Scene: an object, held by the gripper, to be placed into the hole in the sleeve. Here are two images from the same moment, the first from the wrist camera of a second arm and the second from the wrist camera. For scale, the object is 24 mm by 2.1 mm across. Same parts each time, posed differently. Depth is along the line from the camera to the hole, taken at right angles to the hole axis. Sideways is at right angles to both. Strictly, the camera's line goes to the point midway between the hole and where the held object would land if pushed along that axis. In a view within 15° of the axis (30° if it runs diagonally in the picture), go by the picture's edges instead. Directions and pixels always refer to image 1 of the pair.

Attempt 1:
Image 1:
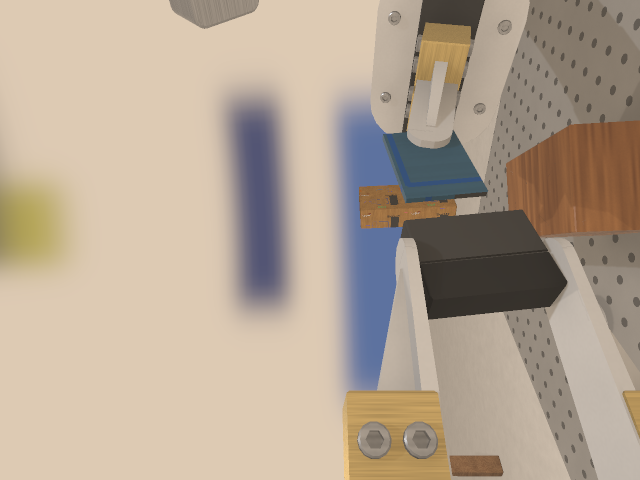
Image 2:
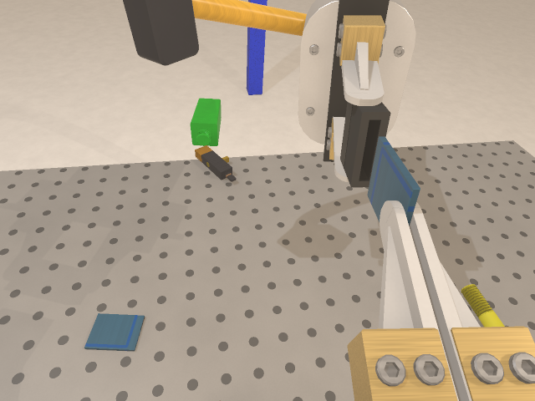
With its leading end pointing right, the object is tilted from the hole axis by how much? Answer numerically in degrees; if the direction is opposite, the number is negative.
0.0

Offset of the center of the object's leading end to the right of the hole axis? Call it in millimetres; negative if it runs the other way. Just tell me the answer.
0.4

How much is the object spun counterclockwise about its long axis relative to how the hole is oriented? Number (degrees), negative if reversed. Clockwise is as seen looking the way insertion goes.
0.0

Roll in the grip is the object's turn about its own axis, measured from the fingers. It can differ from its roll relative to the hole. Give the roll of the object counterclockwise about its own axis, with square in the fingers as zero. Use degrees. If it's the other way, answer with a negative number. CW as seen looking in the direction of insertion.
0.0

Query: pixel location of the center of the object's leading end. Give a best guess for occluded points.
[447, 197]

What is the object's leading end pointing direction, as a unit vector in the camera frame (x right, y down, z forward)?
[0.11, 0.75, -0.66]

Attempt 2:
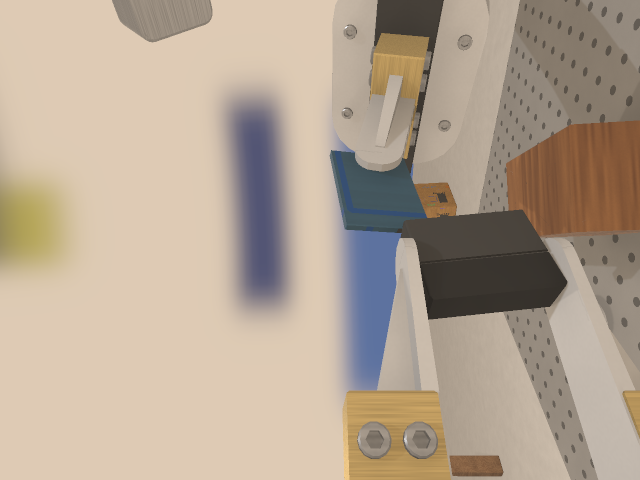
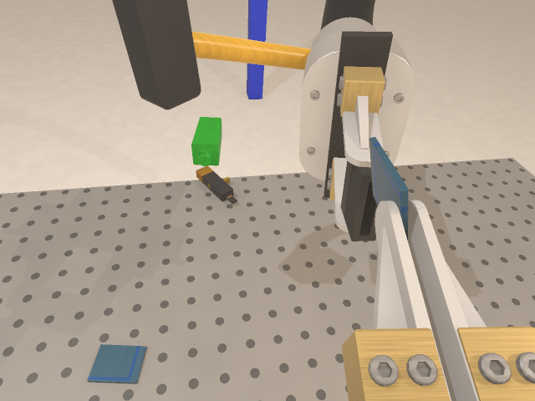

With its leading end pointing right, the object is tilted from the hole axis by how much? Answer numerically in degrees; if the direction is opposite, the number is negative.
0.0

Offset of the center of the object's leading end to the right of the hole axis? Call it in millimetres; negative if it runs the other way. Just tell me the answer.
-17.3

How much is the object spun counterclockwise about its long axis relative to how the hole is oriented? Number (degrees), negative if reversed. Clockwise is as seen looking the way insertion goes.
12.7

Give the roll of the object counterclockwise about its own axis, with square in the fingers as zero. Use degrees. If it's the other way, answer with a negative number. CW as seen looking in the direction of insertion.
12.7

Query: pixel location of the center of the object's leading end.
[389, 230]

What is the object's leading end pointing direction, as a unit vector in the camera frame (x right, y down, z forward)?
[0.11, 0.75, -0.66]

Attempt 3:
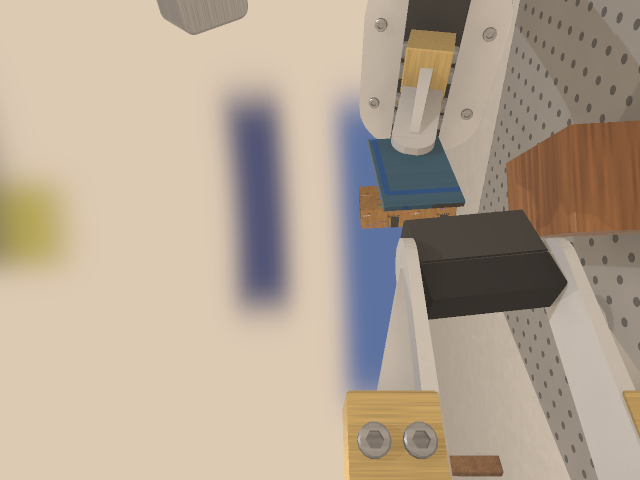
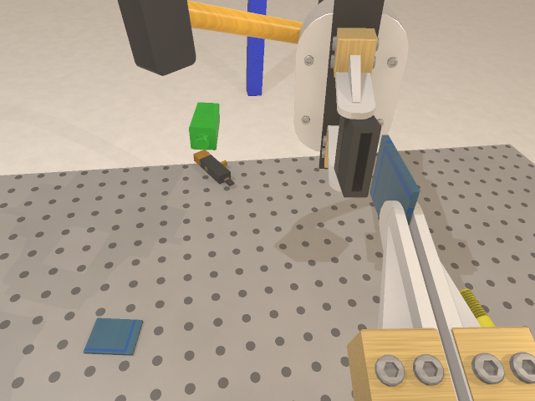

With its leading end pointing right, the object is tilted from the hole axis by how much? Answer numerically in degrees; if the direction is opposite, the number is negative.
-2.8

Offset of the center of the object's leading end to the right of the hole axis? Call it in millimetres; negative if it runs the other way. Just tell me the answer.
-6.4

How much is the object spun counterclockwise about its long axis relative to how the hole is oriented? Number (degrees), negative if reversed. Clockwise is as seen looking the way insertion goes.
0.0

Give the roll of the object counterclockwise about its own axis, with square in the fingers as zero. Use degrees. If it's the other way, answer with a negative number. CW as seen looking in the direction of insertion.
0.0

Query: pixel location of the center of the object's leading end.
[424, 206]

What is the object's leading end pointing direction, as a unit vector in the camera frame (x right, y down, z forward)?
[0.07, 0.77, -0.64]

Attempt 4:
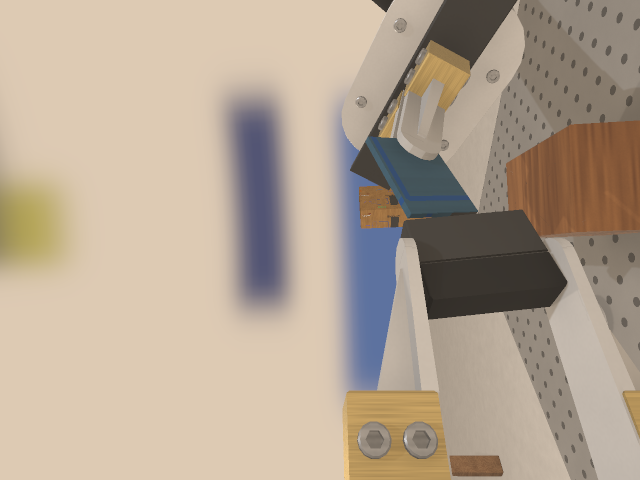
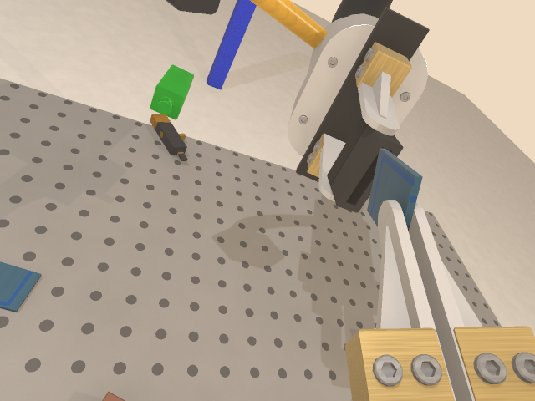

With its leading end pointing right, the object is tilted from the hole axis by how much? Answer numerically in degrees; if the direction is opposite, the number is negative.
6.8

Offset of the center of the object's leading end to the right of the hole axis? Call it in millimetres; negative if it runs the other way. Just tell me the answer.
-2.2

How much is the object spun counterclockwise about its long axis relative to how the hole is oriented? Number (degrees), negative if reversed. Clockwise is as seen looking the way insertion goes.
18.0

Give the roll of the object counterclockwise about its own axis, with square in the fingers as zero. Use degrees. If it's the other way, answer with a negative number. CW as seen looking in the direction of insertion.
-5.1

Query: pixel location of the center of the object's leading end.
[444, 215]

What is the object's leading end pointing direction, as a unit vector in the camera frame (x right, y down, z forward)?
[0.30, 0.78, -0.55]

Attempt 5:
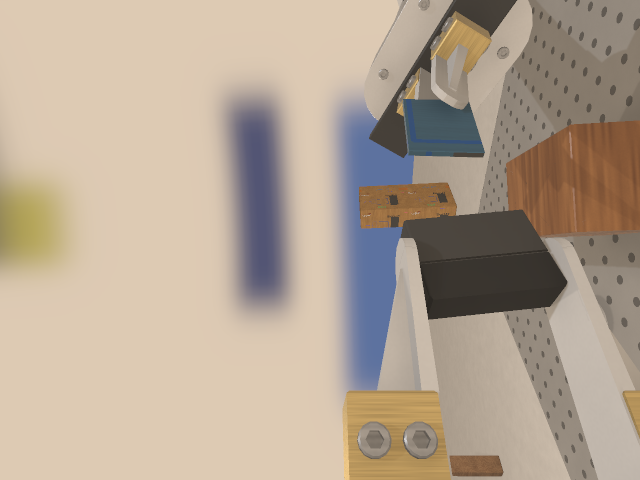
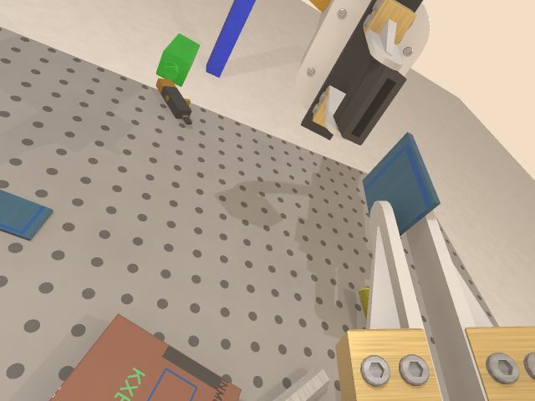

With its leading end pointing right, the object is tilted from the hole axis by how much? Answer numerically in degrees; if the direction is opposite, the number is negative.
-9.1

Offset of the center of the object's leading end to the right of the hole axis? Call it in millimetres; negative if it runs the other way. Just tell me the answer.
5.6

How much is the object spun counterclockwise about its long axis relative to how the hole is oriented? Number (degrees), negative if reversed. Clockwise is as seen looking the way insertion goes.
-0.3

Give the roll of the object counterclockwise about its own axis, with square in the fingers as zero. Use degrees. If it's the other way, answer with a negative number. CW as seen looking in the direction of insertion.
-25.7

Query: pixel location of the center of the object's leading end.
[446, 154]

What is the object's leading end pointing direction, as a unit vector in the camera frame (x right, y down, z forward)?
[-0.07, 0.75, -0.66]

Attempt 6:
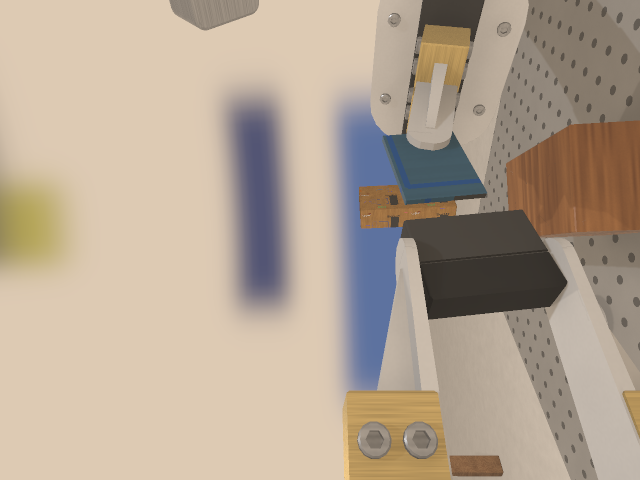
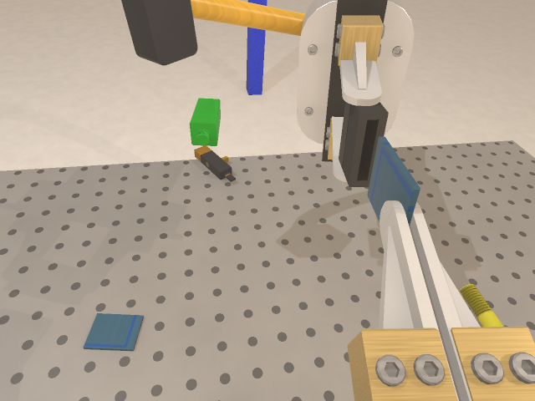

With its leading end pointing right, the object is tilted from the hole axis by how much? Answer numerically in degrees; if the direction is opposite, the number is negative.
0.0

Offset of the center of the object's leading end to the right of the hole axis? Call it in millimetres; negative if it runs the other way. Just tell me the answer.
0.0

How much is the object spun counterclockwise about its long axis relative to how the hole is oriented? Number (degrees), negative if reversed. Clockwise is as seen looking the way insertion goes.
0.0

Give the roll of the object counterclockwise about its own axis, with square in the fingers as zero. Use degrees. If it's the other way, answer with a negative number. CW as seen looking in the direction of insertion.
0.0

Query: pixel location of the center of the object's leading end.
[446, 199]

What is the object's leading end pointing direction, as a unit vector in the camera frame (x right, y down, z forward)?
[0.11, 0.75, -0.66]
